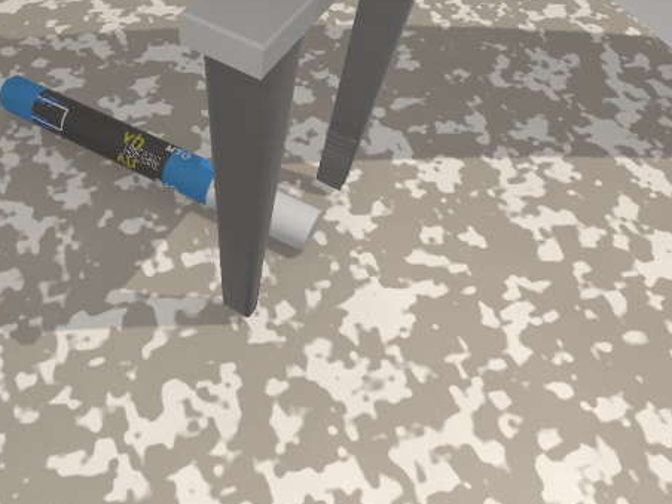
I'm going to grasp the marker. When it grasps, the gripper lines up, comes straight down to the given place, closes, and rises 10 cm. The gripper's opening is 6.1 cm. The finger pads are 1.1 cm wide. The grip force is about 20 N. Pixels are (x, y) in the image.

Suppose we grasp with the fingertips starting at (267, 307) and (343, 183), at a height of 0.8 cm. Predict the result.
It's held firmly, and lifts cleanly.
